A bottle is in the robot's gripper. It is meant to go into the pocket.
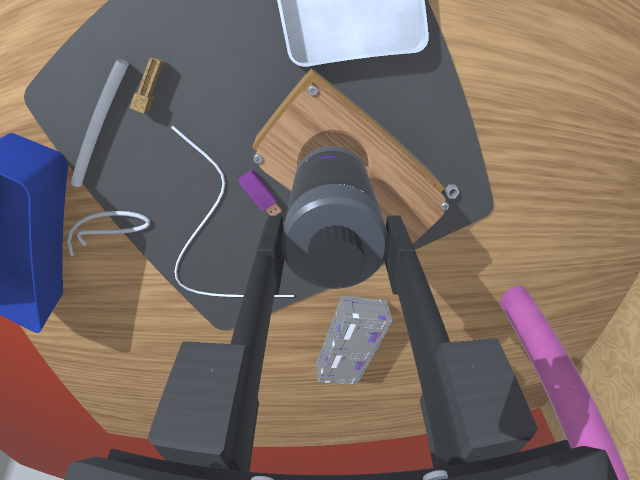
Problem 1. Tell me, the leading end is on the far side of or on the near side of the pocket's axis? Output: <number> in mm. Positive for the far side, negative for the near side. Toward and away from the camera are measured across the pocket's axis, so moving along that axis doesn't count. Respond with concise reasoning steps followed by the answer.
Leading end at (331, 180), pocket at (334, 166)
Gap along the axis ≈ 24.1 mm
Pushed straight in, it lands at (330, 168)
Its miss has a component of 2.4 px to the far side
Scale that way ≈ 1.31 px/mm
Offset = 2.4 / 1.31 = 1.8 mm
So: 1.8

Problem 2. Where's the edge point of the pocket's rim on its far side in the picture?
(336, 197)

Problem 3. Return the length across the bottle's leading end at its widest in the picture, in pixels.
67

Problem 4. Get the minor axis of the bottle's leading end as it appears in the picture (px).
62

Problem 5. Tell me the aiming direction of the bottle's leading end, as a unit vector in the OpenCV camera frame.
[0.00, -0.52, 0.85]

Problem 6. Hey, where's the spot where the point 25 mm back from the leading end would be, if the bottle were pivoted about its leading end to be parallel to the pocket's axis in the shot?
(332, 195)

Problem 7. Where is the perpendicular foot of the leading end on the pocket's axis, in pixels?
(335, 177)
